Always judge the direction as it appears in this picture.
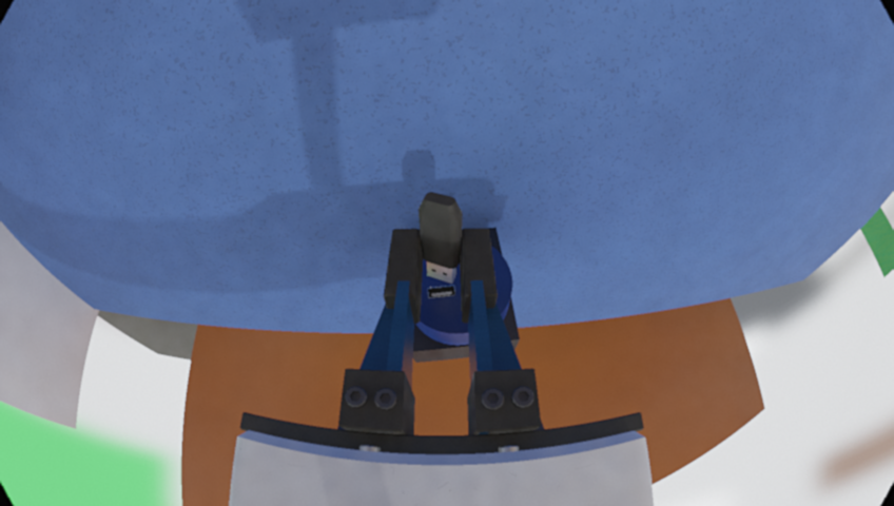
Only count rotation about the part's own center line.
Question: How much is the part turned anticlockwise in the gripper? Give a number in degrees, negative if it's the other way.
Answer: -22.0
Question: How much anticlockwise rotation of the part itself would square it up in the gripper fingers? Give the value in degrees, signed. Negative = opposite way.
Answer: 22.0
